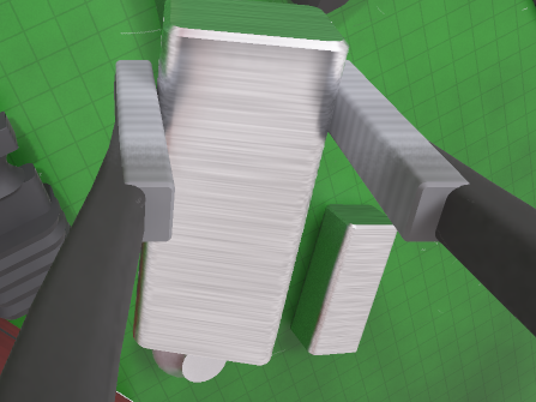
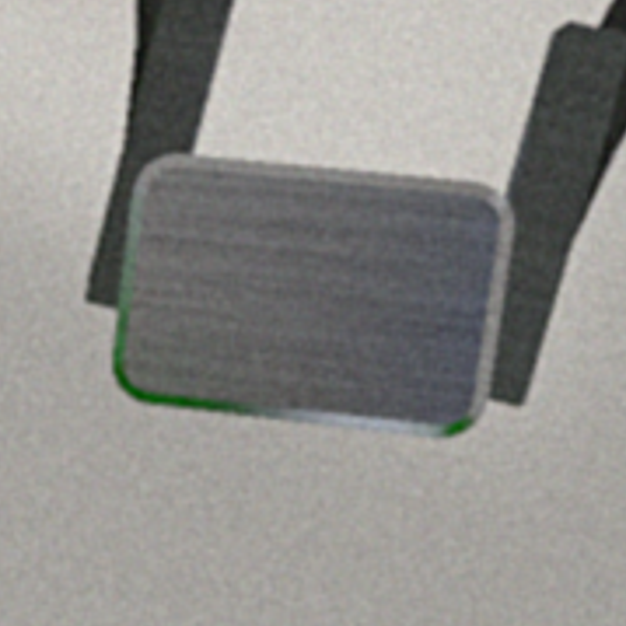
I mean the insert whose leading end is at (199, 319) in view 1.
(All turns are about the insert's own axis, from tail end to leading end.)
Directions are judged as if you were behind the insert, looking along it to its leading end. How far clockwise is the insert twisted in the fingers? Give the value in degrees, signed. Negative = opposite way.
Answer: 7
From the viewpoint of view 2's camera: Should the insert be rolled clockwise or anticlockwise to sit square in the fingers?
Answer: Clockwise
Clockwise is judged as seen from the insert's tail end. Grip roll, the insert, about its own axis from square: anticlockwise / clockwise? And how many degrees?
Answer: 7° clockwise
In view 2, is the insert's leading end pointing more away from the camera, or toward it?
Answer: Toward
